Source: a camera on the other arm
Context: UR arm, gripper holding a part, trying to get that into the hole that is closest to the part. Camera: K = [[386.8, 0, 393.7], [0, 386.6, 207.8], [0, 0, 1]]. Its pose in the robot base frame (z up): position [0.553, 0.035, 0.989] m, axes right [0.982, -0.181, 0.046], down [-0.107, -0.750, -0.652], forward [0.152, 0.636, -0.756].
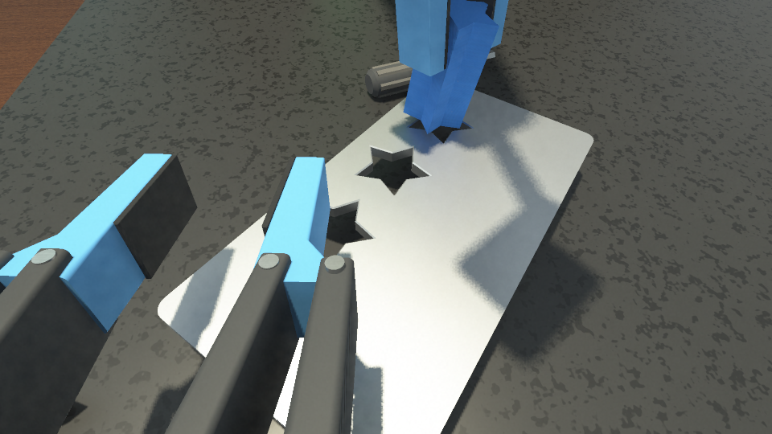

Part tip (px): [433, 114]
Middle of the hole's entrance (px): [439, 120]
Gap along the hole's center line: 3 mm
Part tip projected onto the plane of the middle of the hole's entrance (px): [432, 118]
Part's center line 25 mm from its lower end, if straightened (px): [438, 76]
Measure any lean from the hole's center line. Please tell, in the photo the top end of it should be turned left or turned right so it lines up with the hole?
left
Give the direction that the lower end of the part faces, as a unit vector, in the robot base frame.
[-0.09, 0.11, -0.99]
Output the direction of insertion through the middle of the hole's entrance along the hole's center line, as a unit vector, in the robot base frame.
[0.00, 0.00, -1.00]
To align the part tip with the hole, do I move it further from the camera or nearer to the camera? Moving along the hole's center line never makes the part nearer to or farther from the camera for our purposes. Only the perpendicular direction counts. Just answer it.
Nearer
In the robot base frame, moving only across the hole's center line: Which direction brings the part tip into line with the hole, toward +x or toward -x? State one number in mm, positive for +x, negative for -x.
4
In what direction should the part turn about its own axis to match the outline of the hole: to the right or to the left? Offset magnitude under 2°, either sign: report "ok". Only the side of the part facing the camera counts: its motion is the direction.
Right
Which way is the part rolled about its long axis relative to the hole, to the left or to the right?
Left
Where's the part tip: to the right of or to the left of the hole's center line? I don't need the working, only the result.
Left
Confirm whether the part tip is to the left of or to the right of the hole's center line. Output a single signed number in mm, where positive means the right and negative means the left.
-5
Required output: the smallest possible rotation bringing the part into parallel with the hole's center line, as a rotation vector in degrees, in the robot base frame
[-6, -5, 0]
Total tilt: 8°
